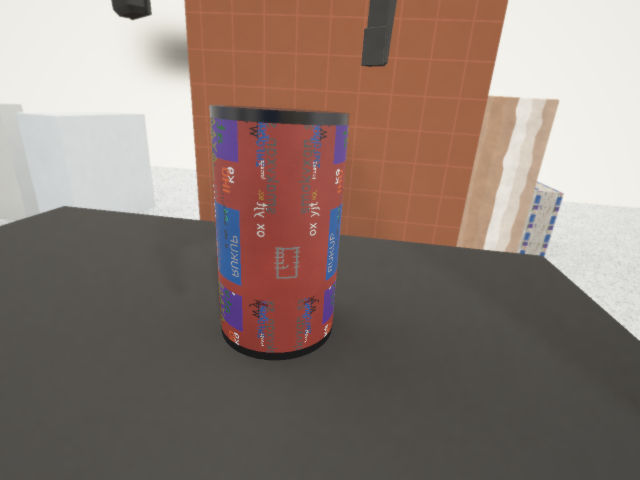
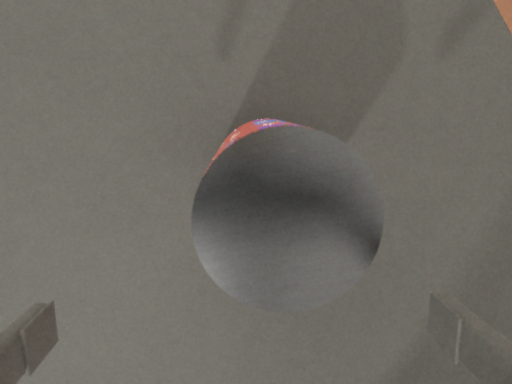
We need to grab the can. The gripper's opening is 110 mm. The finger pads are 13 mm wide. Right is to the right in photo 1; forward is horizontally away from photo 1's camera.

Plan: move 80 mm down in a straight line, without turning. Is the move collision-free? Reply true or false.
true
